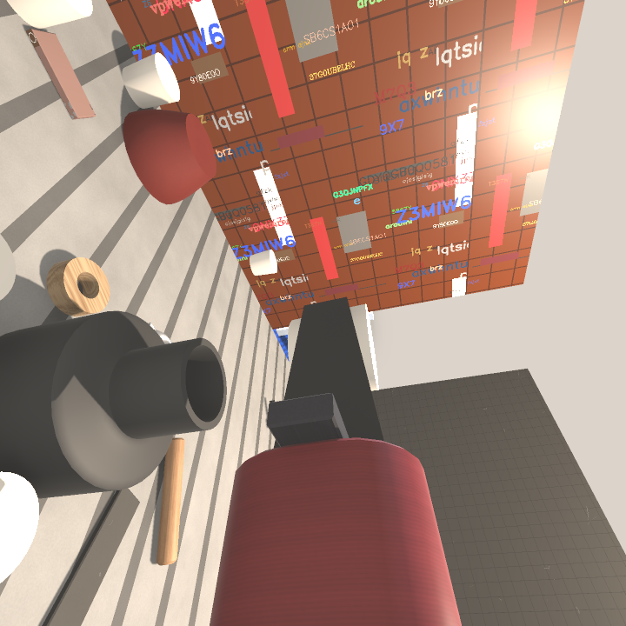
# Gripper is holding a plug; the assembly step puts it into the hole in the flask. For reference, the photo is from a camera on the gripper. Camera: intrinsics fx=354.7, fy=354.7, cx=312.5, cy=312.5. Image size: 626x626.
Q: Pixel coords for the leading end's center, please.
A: (298, 355)
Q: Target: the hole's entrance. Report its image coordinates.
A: (206, 382)
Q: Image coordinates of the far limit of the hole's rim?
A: (223, 379)
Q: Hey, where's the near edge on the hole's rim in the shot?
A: (185, 386)
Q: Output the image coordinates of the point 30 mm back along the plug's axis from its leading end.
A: (369, 346)
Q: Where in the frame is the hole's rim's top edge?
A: (202, 345)
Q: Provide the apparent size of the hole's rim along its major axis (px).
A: 77 px
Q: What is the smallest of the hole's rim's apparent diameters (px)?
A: 38 px
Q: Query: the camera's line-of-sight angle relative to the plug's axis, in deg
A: 76 degrees
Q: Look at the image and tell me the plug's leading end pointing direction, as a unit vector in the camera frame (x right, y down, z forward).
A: [-0.97, 0.14, 0.19]
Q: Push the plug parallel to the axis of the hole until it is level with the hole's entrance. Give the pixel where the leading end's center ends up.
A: (205, 371)
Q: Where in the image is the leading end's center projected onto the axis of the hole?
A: (299, 367)
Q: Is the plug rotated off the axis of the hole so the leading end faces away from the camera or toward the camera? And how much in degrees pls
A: Away, 1 degree
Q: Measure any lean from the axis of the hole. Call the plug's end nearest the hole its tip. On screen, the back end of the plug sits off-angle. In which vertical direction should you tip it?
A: Up
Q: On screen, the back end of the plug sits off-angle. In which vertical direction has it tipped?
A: Down
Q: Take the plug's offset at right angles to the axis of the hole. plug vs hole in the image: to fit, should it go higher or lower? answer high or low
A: low
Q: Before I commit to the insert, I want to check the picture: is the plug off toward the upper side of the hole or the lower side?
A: It's off toward the upper side in the picture.
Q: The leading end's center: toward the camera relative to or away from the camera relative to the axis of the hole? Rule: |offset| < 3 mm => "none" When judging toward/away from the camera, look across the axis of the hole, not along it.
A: none
